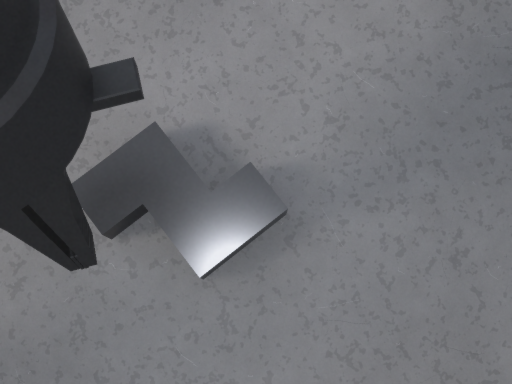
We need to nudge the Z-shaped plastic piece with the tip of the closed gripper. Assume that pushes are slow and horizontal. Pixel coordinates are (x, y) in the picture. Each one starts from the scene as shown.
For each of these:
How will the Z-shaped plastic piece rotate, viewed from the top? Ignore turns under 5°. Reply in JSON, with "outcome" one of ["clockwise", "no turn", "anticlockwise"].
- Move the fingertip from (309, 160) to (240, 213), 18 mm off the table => {"outcome": "clockwise"}
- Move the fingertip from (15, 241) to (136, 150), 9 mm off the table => {"outcome": "clockwise"}
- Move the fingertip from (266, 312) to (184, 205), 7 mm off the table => {"outcome": "no turn"}
